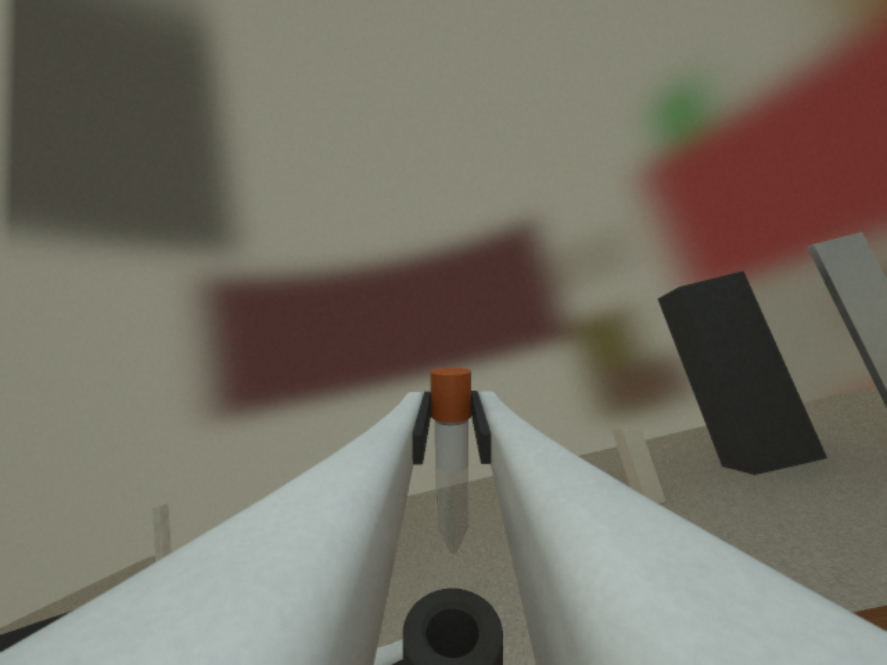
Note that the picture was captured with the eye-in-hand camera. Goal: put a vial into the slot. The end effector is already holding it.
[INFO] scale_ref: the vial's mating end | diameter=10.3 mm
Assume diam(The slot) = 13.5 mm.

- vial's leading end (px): (453, 550)
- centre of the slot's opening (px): (452, 627)
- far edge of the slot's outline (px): (452, 604)
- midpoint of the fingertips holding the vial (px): (451, 401)
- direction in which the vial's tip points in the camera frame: [0.01, 1.00, 0.08]
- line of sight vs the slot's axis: 45 deg
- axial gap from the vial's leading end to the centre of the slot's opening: 4.9 mm
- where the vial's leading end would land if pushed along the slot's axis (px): (453, 565)
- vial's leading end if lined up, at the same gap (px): (452, 609)
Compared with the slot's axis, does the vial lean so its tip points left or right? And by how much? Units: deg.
0 deg
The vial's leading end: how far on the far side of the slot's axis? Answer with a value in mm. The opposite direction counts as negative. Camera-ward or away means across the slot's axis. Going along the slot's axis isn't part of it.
+21.3
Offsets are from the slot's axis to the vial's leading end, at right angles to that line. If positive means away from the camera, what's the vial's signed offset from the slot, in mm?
+21.3 mm
